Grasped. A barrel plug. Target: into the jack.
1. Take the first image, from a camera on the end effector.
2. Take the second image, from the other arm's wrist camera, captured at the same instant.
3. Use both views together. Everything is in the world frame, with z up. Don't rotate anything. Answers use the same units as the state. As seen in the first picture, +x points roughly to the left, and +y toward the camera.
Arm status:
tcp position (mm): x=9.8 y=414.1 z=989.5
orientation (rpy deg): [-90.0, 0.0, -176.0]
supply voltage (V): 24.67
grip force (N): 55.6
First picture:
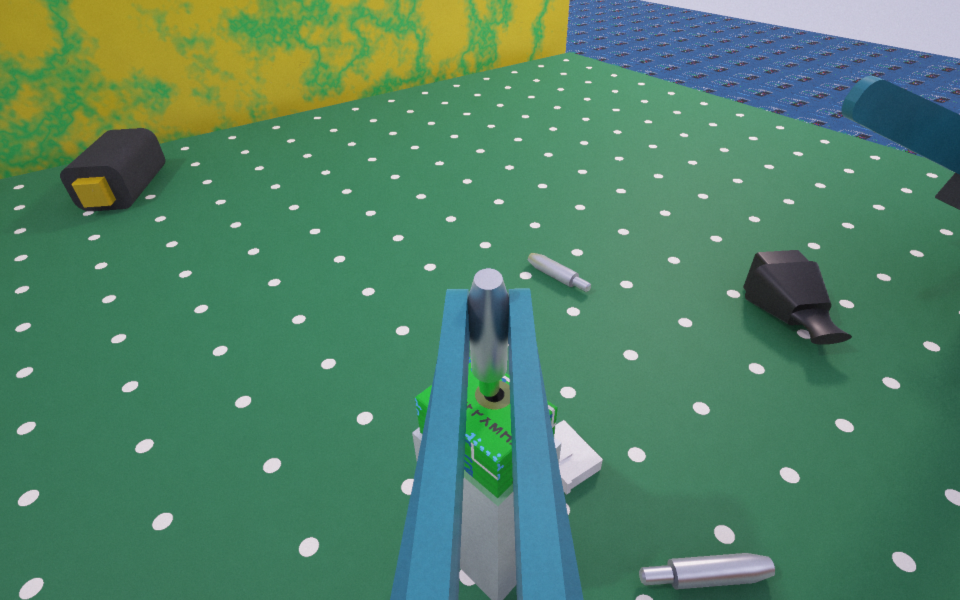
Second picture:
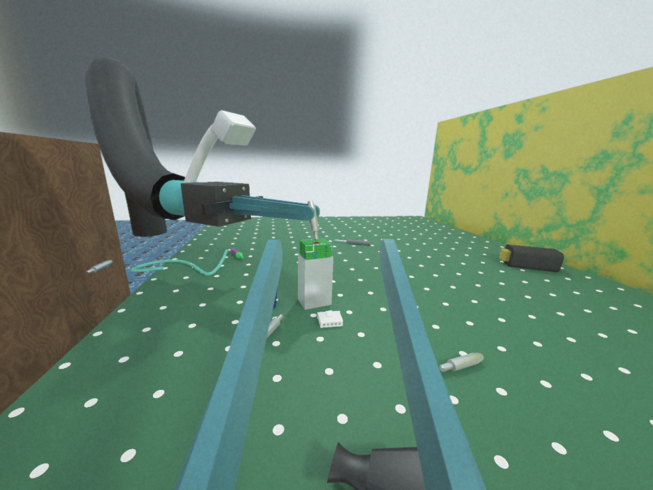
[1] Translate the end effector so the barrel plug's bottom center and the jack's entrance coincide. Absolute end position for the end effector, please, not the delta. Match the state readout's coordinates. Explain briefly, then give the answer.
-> Now at x=9.8 y=414.1 z=989.5
Move by x=-1.3 y=-1.0 z=-3.1
x: 9.8 - 1.3 = 8.5
y: 414.1 - 1.0 = 413.1
z: 989.5 - 3.1 = 986.4
Answer: x=8.5 y=413.1 z=986.4
